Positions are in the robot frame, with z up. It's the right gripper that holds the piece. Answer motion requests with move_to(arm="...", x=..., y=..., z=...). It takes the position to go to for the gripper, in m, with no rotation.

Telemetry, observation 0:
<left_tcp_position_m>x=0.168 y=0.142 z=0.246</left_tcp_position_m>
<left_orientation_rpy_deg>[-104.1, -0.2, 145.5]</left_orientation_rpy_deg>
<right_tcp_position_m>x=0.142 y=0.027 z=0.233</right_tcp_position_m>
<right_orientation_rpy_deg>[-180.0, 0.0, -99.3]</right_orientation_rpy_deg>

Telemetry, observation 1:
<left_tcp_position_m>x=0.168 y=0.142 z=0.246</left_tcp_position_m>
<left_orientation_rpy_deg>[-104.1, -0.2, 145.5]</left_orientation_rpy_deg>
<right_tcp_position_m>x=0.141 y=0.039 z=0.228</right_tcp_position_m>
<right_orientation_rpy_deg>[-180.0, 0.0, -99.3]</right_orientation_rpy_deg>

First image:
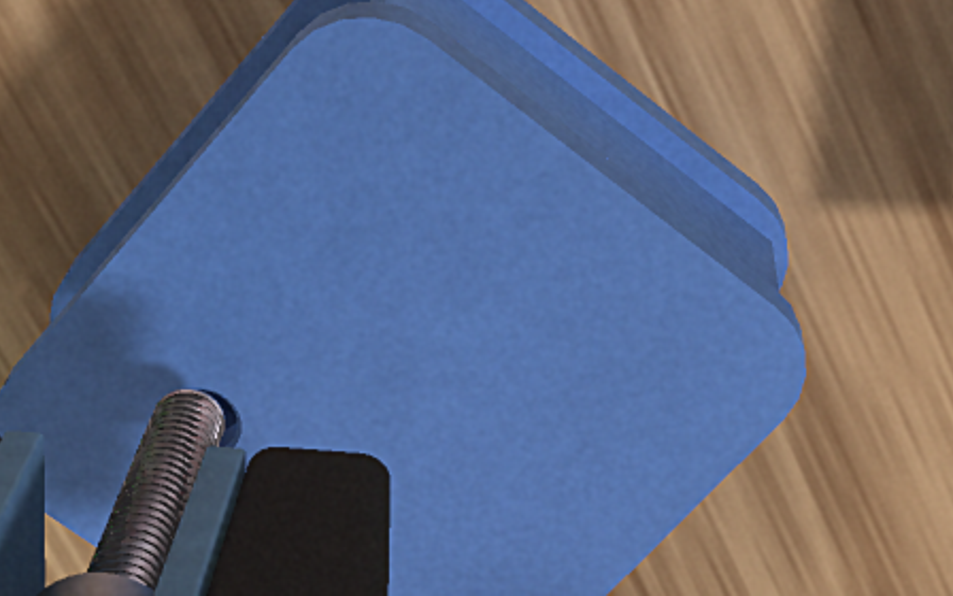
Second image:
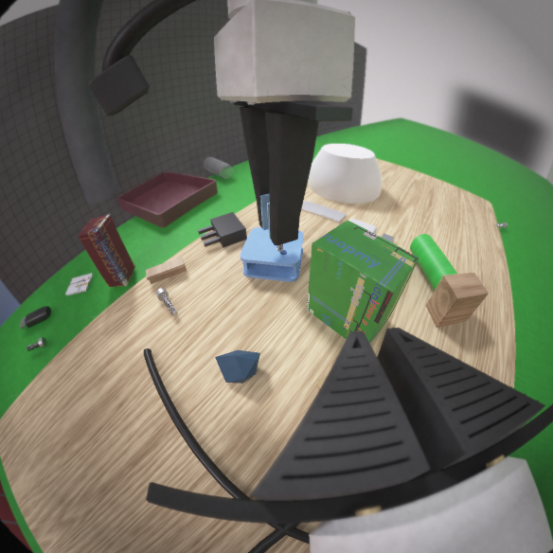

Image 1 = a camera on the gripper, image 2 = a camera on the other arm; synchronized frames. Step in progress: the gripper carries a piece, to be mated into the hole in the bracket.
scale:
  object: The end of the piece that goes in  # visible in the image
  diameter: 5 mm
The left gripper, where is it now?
x=0.168 y=0.142 z=0.246
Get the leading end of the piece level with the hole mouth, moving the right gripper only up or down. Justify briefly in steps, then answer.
Now at x=0.141 y=0.039 z=0.228
Move by x=0.000 y=0.000 z=-0.003
x: 0.141 + 0.000 = 0.141
y: 0.039 + 0.000 = 0.039
z: 0.228 - 0.003 = 0.225
Answer: move_to(arm="right", x=0.141, y=0.039, z=0.225)
